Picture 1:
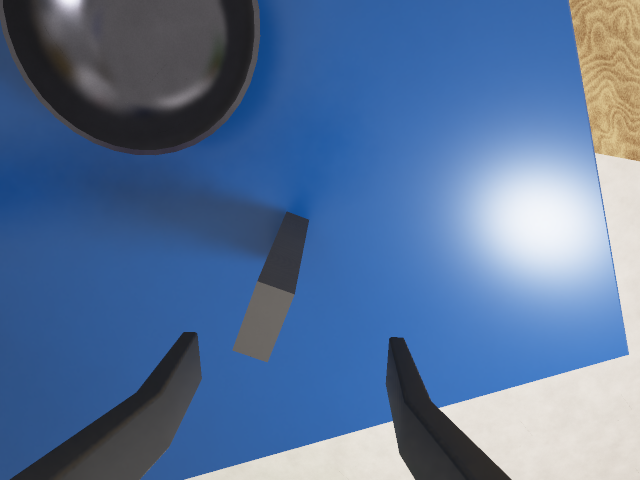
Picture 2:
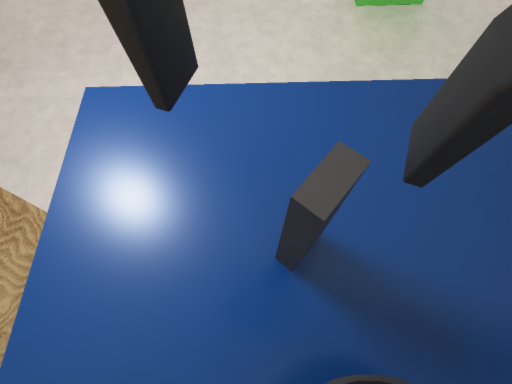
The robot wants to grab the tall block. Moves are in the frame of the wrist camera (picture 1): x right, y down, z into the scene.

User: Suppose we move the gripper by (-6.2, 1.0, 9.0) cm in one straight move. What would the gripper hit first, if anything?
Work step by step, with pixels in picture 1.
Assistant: Path of the gripper's tip: (293, 359) to (185, 327)
Height above the table: 17.6 cm to 9.6 cm
After 7.7 cm, a finger hits the tall block at (270, 351).
Answer: The tall block
